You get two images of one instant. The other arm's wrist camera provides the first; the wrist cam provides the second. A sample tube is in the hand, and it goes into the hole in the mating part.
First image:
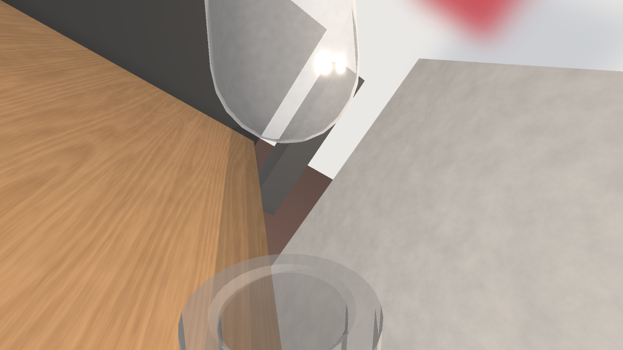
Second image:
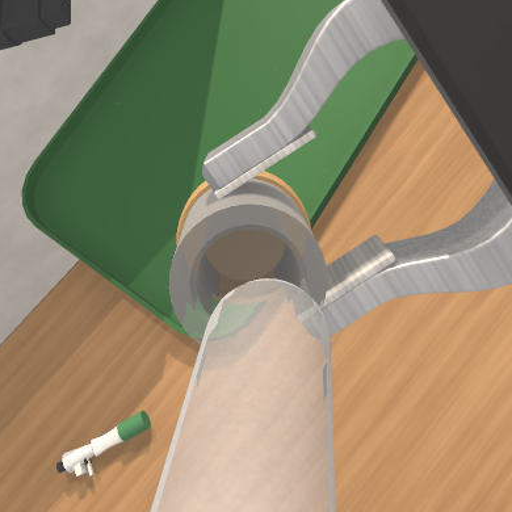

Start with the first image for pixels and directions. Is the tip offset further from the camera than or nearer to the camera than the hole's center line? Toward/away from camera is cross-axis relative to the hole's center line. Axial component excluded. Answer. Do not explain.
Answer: Nearer
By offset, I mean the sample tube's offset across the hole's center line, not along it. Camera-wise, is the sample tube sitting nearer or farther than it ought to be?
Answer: nearer
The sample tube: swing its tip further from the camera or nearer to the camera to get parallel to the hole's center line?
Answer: Further
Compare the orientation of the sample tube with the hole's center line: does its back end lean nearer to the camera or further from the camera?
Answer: Further
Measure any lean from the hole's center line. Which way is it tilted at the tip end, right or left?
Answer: right
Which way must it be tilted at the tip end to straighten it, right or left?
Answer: left
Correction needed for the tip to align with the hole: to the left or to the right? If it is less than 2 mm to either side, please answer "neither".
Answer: neither
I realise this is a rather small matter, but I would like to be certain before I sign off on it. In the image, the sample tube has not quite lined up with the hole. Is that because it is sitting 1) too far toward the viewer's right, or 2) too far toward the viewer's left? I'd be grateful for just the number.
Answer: 1
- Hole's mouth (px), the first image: (283, 302)
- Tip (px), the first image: (292, 141)
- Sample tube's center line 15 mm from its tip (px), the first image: (282, 19)
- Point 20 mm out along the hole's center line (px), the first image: (282, 183)
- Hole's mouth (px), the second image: (249, 282)
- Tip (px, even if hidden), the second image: (271, 309)
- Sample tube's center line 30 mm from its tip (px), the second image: (252, 457)
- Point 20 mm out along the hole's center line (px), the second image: (252, 319)
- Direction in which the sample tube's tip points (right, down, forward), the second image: [0.04, -0.27, 0.96]
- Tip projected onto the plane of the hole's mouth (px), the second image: (262, 262)
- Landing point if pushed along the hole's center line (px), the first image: (292, 323)
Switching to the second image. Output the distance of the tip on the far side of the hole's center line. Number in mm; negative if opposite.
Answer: -4
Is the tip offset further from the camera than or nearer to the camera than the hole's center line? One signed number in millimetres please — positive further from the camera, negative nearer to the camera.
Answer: -4
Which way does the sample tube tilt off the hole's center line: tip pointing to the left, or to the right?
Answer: Right
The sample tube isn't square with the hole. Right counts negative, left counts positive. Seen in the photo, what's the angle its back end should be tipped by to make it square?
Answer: -9.3°
